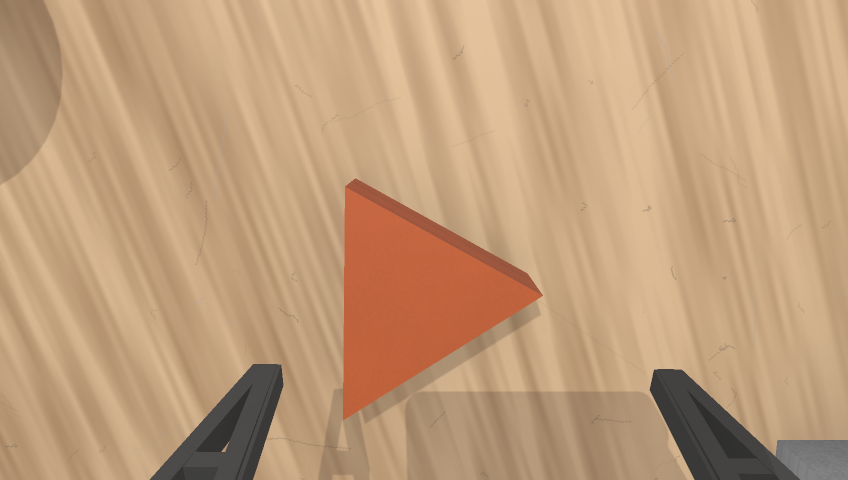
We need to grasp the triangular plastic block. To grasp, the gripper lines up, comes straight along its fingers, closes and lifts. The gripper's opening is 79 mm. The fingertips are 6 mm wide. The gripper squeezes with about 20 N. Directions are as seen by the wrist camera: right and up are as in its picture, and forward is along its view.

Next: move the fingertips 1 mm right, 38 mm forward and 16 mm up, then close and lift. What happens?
It's held firmly, and lifts cleanly.
